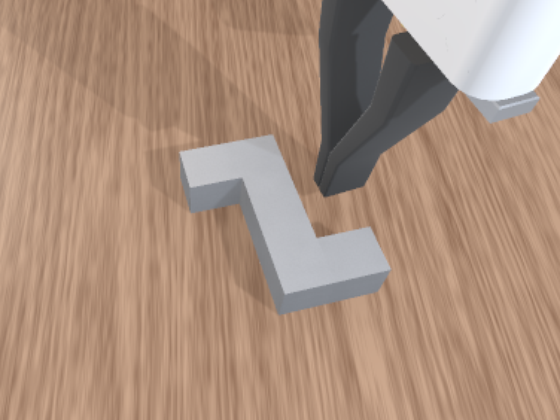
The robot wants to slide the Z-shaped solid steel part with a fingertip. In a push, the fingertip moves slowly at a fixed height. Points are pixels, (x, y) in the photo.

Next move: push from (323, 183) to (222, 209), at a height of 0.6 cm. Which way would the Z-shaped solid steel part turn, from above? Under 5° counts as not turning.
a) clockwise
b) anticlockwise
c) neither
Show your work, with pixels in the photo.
In the photo, it goes mostly left.
The center of mass is at (275, 219). Projected to the push's height, it's at (274, 224).
The push's line passes above the center of mass.
Pushing left, above the center of mass, turns it counterclockwise.
Answer: b
